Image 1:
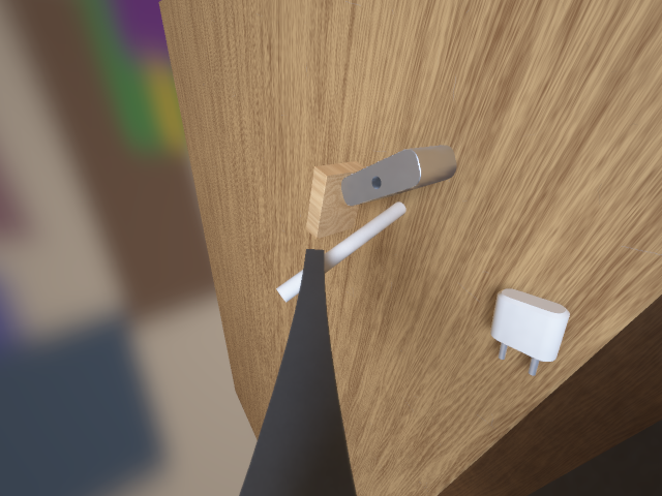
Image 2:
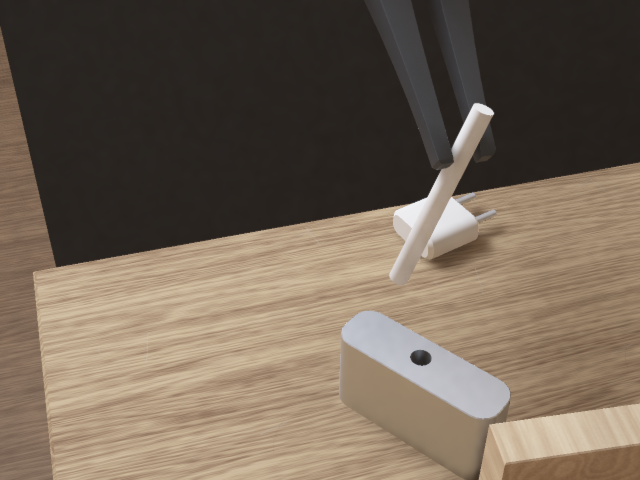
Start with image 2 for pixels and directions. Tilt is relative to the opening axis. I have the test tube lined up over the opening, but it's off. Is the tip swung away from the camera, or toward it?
Toward the camera.
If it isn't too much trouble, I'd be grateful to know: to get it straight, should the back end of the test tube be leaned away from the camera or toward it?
Toward
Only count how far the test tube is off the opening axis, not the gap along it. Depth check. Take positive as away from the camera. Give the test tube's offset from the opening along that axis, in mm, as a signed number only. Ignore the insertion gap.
+34.5
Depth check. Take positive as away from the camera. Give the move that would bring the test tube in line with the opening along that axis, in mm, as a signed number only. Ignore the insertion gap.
-34.5
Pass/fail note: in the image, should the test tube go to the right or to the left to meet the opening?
To the right
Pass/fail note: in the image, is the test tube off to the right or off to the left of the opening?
Off to the left
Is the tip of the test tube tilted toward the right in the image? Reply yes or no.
no
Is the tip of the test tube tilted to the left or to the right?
The tip is tilted to the left.
